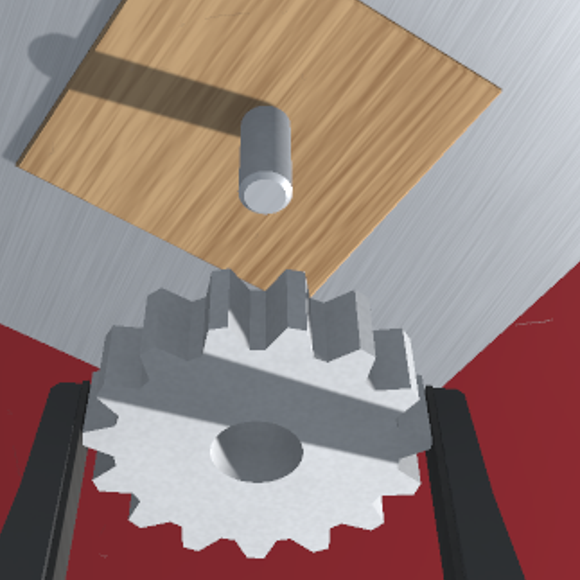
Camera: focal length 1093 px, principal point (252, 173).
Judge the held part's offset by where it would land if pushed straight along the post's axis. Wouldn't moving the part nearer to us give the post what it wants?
No
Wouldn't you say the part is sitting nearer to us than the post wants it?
Yes
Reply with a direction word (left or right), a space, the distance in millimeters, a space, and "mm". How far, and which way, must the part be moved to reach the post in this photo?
right 0.9 mm
